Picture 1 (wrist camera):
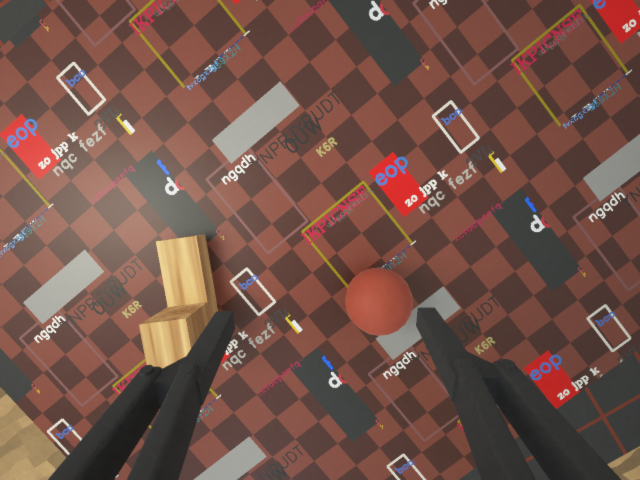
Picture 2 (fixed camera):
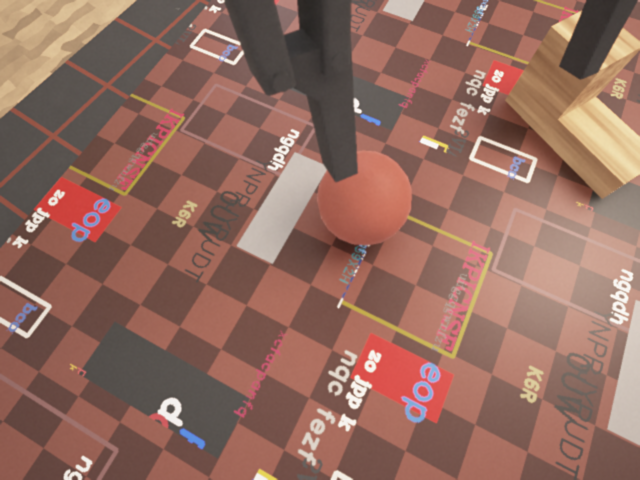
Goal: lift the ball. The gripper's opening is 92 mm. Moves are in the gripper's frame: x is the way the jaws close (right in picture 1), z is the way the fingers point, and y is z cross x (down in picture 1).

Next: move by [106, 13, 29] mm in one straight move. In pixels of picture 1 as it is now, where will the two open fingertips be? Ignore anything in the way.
[423, 307] and [577, 304]

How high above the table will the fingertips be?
33 mm

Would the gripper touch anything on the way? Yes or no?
Yes

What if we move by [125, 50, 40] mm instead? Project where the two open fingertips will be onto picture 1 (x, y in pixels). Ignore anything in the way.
[443, 345] and [580, 342]

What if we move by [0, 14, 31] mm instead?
[250, 309] and [400, 307]

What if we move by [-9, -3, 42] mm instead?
[237, 276] and [383, 273]

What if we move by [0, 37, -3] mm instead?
[240, 382] and [412, 380]
